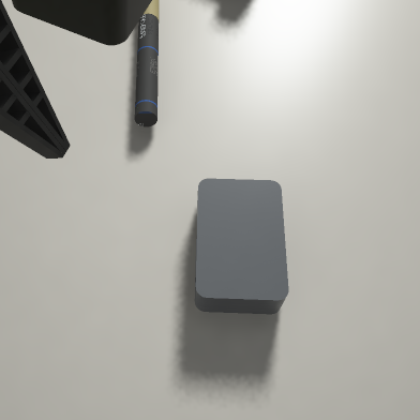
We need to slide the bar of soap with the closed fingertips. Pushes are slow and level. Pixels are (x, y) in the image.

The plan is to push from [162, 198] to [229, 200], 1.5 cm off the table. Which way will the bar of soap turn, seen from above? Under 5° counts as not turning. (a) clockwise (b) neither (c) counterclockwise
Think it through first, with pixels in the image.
In the image, it goes mostly right.
The center of mass is at [238, 244].
The push's line passes above the center of mass.
Pushing right, above the center of mass, turns it clockwise.
Answer: a
